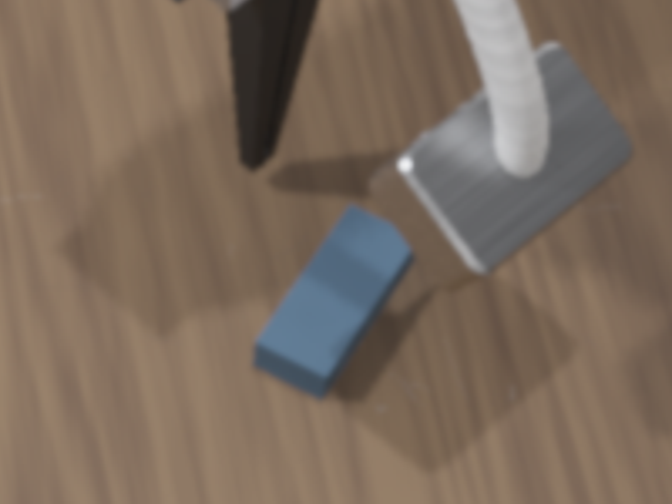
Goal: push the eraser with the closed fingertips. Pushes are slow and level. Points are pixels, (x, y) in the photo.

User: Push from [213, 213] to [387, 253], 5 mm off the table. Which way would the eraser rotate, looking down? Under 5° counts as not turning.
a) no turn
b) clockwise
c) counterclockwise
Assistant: b
